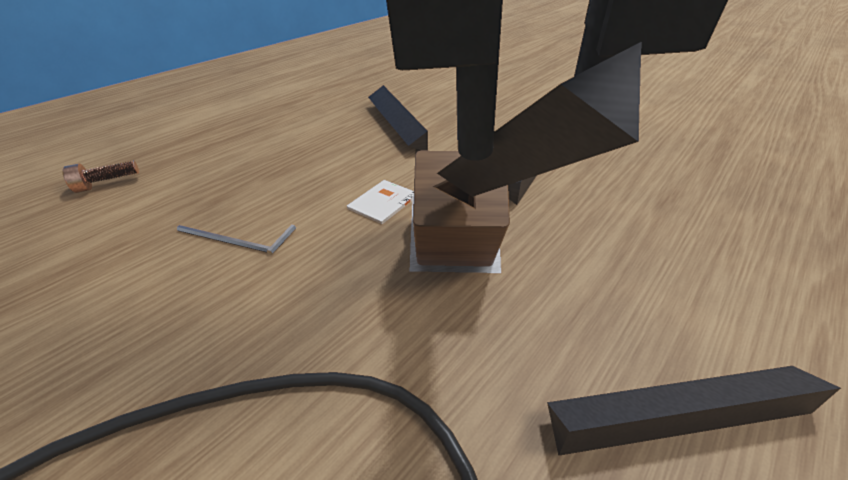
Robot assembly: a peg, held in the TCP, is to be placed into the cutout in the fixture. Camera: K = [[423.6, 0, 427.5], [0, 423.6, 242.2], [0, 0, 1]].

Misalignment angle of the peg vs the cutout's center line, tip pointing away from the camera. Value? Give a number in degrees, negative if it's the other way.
21
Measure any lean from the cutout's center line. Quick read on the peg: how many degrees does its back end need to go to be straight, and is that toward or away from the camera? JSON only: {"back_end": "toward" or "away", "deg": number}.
{"back_end": "away", "deg": 21}
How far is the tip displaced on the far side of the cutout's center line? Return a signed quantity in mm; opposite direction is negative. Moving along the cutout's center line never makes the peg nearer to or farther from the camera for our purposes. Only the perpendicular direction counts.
0.6
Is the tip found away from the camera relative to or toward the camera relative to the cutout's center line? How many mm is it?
Away, 0.6 mm
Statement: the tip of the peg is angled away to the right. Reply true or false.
false
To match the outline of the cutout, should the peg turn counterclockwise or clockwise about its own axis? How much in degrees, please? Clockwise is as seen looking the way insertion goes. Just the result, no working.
Clockwise, 2°
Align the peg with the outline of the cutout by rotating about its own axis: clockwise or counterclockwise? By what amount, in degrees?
Clockwise, 2°
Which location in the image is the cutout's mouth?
[461, 187]
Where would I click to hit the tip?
[460, 174]
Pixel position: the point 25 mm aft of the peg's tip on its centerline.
[483, 162]
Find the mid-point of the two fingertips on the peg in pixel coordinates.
[527, 142]
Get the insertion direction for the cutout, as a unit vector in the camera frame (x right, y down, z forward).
[0.01, 0.38, 0.93]
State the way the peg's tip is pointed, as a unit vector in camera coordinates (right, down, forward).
[-0.19, -0.01, 0.98]
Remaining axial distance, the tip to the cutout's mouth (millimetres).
7.8 mm
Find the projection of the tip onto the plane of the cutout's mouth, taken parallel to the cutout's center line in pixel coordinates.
[459, 185]
